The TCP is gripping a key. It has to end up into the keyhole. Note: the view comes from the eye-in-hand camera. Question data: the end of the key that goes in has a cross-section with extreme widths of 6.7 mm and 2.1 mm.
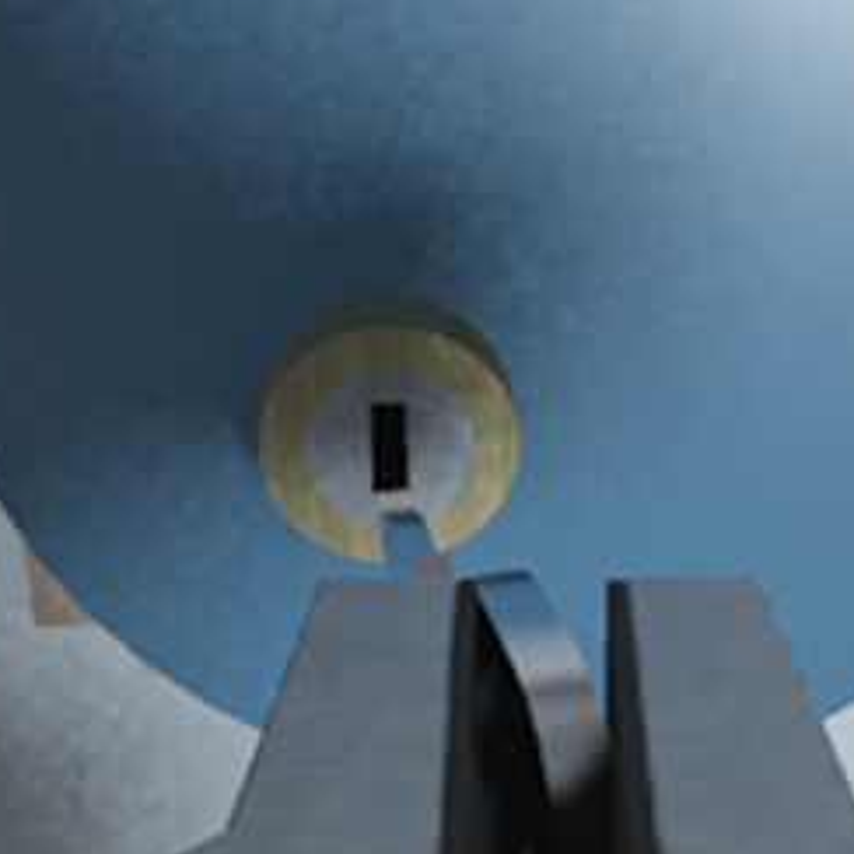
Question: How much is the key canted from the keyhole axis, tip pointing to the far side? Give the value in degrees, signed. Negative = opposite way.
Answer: -1

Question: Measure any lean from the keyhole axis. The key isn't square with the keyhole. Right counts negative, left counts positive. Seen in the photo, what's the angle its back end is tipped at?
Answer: -12°

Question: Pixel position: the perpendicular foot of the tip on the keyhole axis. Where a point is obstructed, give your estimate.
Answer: (391, 581)

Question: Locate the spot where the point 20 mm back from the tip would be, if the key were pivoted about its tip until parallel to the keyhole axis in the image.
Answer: (401, 692)

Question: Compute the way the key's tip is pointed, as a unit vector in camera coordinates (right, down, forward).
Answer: [-0.27, -0.42, 0.87]

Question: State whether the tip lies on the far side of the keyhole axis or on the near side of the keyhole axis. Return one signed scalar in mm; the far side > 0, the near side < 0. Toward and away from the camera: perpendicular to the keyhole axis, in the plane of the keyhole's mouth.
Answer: -4.3

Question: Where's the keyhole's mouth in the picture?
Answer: (389, 447)

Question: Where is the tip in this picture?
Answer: (396, 523)

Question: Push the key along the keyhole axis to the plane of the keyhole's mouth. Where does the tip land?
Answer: (393, 395)

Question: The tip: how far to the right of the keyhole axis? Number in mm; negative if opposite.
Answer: 0.4
